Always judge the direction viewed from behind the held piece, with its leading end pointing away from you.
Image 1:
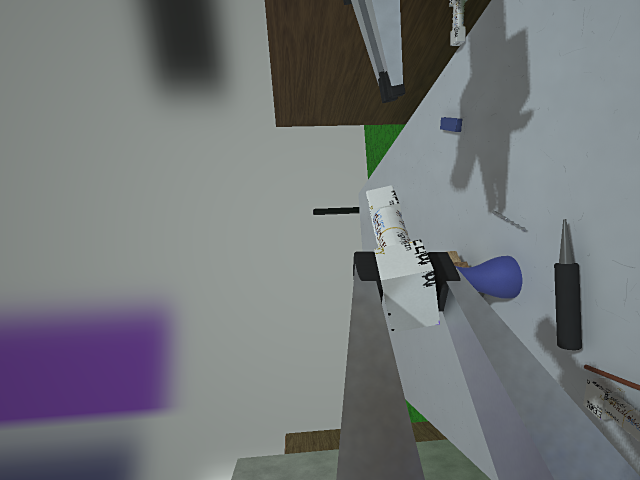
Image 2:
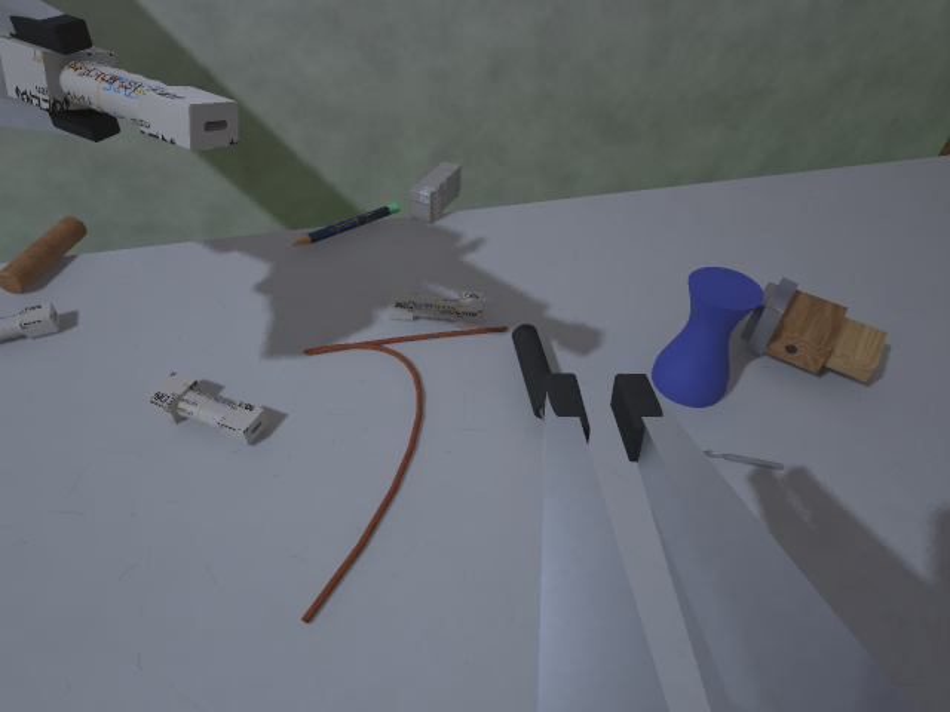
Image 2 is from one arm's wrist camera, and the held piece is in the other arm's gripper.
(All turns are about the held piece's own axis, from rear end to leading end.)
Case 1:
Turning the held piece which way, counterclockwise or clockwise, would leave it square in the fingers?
clockwise
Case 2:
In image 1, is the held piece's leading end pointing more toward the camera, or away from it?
away
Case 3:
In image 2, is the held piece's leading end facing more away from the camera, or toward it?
toward
